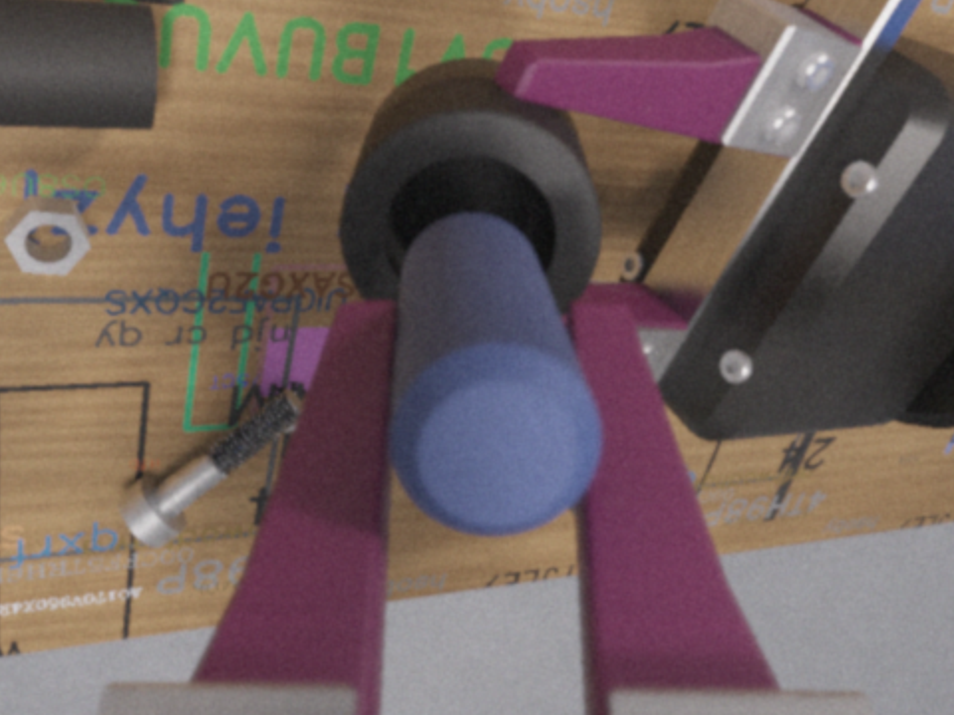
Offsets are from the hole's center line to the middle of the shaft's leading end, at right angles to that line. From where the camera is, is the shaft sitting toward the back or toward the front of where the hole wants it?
back
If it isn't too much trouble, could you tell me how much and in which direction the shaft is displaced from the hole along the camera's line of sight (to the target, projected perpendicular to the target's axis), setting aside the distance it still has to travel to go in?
3.5 mm away from the camera
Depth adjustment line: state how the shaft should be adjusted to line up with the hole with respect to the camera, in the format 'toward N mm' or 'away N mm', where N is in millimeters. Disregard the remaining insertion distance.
toward 3.5 mm
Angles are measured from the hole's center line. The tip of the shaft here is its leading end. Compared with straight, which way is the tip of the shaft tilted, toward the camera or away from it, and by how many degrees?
Away from the camera, 8°
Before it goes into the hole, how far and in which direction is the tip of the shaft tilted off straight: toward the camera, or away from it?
8° away from the camera
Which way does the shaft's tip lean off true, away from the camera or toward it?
Away
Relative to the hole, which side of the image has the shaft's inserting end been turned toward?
Left
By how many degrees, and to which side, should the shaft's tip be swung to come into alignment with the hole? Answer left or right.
3 degrees, right
